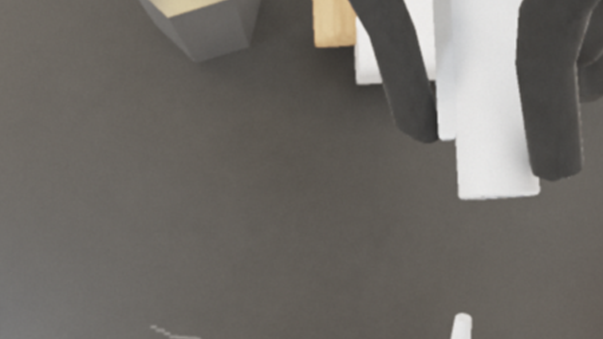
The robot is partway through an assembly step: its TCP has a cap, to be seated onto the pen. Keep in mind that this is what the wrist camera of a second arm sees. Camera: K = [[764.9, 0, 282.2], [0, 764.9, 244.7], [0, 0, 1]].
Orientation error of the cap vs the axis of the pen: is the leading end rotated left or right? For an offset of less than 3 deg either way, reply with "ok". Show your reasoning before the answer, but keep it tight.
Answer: Leading end at (498, 196)
20 mm back along its center line: (491, 50)
If it were straight, that would be at (519, 50)
The difference has a component of 28.1 px left
At about 7.94 px/mm, that's 28.1 / 7.94 = 3.5 mm
Its rear end leans asin(3.5 / 20) = 10° that way, so its leading end points right
So: Right

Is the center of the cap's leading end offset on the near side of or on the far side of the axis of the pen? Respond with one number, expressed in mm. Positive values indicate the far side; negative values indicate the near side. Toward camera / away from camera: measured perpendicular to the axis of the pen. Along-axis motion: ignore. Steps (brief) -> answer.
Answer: Leading end at (498, 196), pen at (463, 317)
Gap along the axis ≈ 12.4 mm
Pushed straight on, it lands at (488, 275)
Its miss has a component of 45.7 px to the far side
Scale that way ≈ 3.75 px/mm
Offset = 45.7 / 3.75 = 12.2 mm
So: 12.2

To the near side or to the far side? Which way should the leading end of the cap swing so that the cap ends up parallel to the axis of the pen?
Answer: Far side

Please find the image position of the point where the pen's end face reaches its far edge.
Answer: (464, 313)

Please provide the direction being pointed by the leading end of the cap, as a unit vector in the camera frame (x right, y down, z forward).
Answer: [0.06, 1.00, 0.01]

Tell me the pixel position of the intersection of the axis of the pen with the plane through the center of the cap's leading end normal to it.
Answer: (473, 234)
